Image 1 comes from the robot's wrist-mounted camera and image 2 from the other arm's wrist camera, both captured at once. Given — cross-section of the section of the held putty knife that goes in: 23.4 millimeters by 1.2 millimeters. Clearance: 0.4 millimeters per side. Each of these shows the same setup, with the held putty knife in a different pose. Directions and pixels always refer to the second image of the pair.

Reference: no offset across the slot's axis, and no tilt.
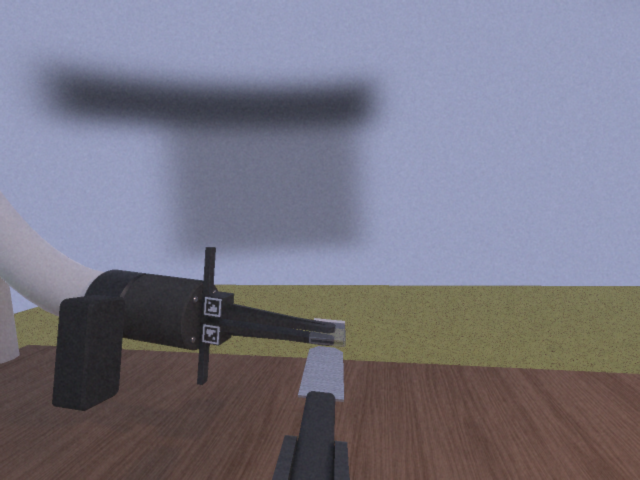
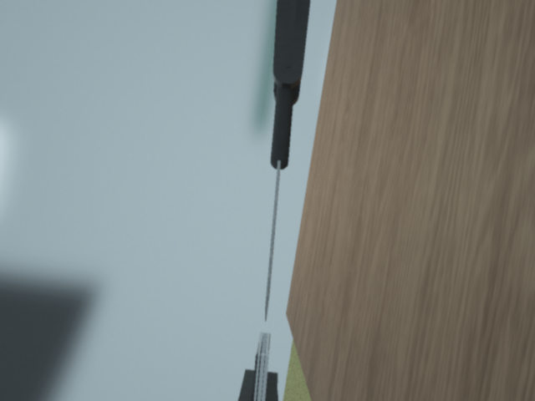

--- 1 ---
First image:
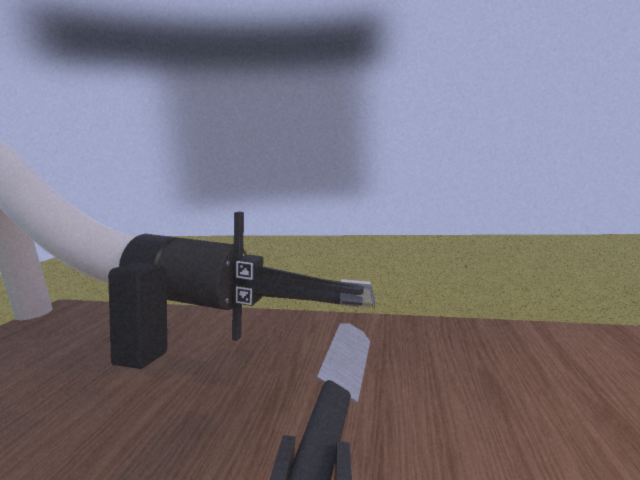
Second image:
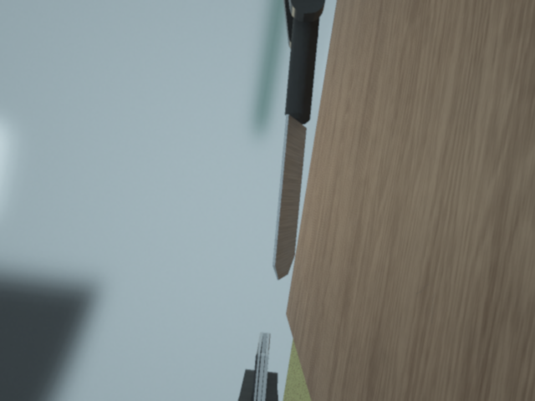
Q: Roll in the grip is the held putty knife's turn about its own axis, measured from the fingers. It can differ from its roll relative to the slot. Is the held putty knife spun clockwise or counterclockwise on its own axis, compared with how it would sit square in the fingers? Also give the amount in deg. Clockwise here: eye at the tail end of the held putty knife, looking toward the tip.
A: Clockwise, 24°

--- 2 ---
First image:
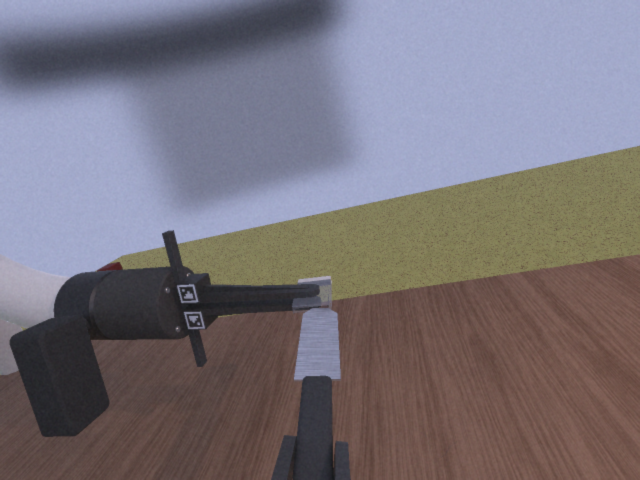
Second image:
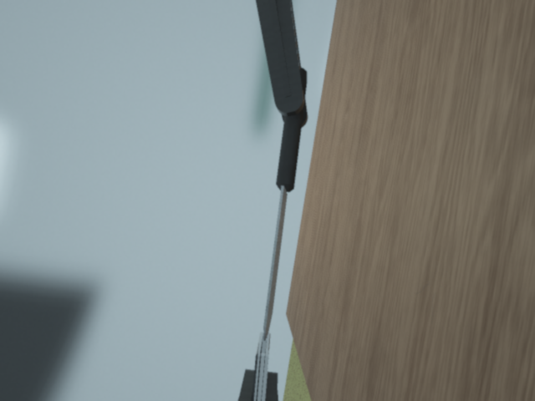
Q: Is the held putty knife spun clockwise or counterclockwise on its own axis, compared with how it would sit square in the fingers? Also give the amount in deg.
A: Counterclockwise, 5°

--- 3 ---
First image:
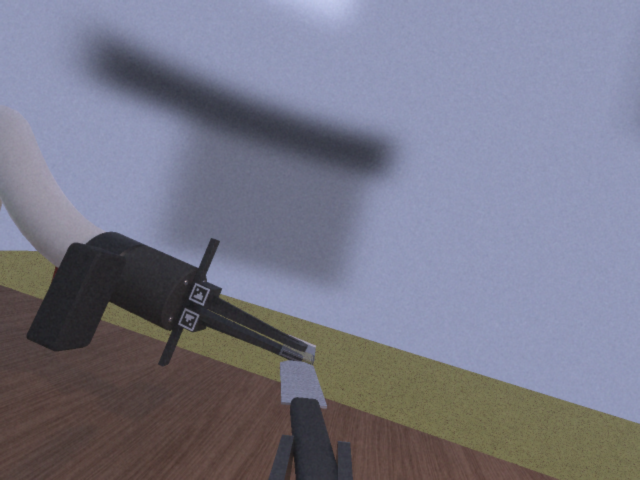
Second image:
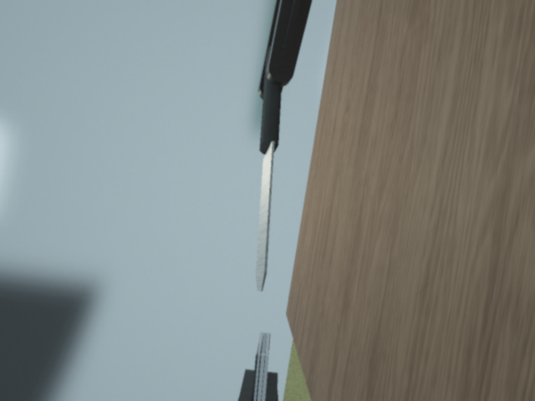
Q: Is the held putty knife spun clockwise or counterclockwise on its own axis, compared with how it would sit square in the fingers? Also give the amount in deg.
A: Clockwise, 4°

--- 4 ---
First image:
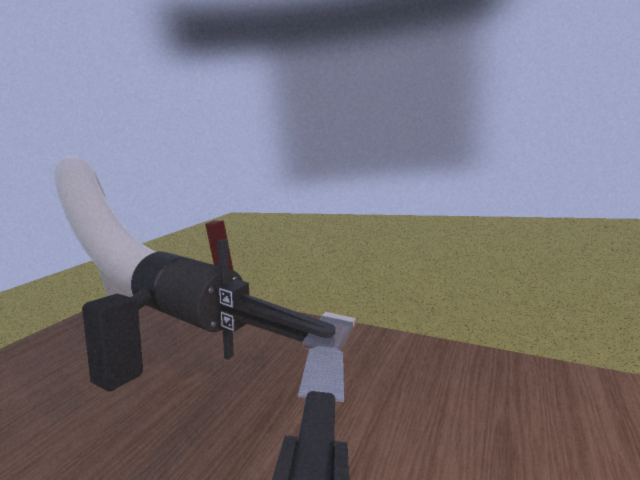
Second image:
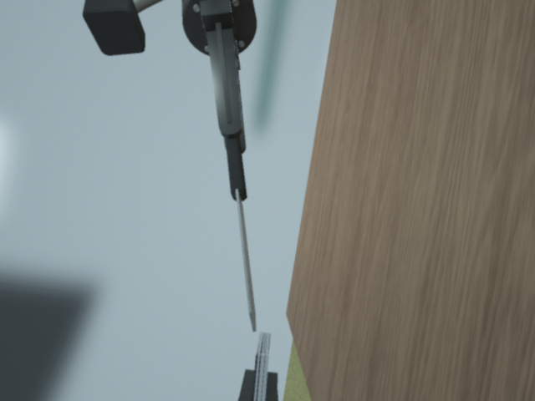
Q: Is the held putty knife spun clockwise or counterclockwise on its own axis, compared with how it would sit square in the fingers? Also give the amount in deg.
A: 0°

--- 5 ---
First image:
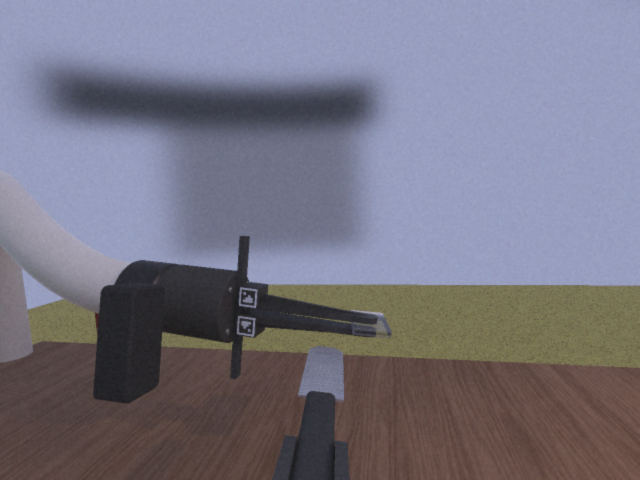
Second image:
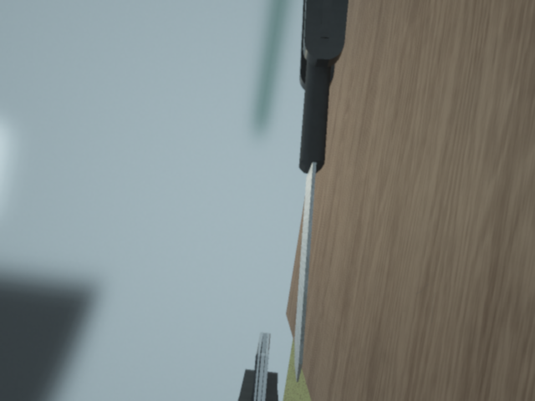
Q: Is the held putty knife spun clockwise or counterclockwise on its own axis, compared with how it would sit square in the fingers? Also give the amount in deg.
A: Clockwise, 1°
